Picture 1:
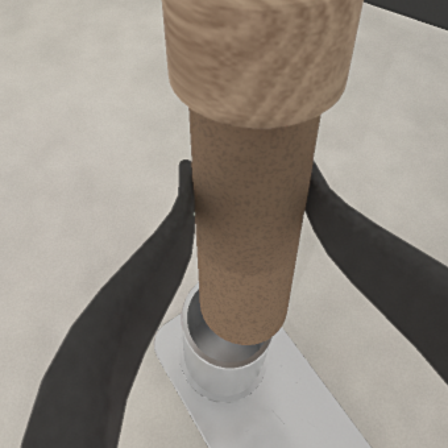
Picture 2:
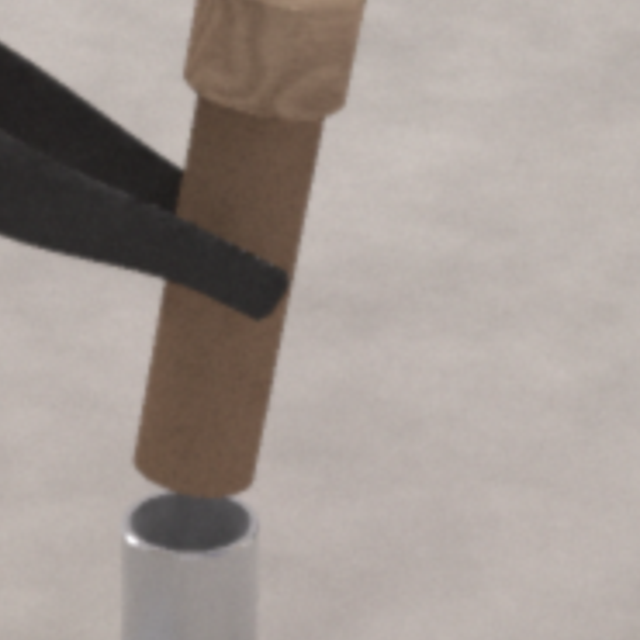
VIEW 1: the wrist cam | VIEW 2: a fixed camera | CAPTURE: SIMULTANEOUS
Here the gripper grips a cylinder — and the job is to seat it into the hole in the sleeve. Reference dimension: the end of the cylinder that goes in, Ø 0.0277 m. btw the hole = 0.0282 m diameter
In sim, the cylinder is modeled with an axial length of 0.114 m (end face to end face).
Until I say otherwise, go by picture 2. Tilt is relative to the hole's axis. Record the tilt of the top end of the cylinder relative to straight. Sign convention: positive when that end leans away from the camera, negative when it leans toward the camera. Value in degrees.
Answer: 3.0°
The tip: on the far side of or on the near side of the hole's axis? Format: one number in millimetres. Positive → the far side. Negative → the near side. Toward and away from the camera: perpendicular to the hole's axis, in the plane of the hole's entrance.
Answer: -4
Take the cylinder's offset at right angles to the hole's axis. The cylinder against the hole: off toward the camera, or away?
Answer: toward the camera
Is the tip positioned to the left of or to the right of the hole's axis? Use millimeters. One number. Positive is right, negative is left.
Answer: 1
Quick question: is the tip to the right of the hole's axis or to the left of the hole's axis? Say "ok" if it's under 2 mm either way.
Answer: ok
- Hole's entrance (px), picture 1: (228, 317)
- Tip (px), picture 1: (243, 301)
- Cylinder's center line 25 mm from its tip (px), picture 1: (245, 256)
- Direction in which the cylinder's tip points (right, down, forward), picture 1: [0.05, 0.76, 0.65]
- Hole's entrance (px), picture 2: (190, 521)
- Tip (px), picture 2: (193, 469)
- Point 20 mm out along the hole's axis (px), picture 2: (190, 444)
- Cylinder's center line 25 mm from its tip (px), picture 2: (212, 369)
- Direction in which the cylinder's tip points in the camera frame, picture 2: [-0.16, 0.86, 0.48]
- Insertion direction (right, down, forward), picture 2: [-0.01, 0.85, 0.53]
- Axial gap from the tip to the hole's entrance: 16 mm
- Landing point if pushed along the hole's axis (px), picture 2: (192, 530)
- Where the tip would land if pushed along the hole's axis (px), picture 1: (240, 317)
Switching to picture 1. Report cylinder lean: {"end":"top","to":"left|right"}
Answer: {"end":"top","to":"left"}
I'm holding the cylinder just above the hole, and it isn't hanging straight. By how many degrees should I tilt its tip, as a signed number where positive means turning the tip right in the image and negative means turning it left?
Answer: -3.7°
